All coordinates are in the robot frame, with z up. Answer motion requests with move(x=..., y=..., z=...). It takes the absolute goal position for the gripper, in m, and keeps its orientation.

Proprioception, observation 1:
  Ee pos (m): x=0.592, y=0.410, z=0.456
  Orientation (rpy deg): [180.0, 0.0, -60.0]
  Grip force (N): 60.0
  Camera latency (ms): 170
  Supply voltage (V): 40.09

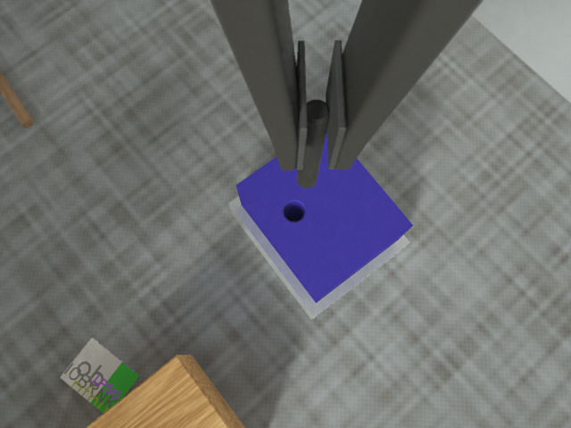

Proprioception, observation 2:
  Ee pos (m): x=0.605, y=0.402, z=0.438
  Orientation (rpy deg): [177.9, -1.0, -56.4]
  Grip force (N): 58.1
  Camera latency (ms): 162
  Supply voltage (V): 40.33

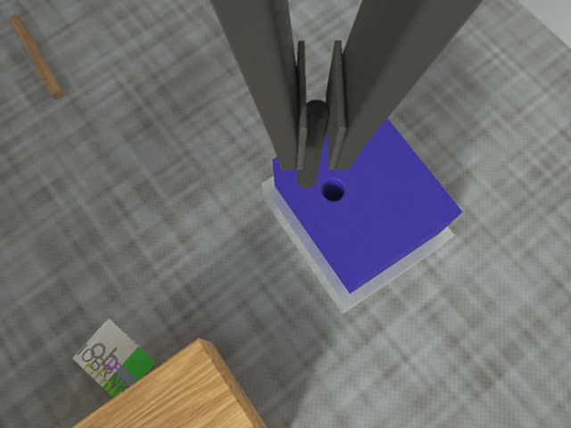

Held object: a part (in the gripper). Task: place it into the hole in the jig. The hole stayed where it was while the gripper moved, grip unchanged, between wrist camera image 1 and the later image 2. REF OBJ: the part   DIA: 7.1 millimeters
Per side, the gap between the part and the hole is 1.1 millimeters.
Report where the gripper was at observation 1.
x=0.592, y=0.410, z=0.456
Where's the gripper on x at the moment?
0.605 m
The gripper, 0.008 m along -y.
move(x=0.605, y=0.394, z=0.438)
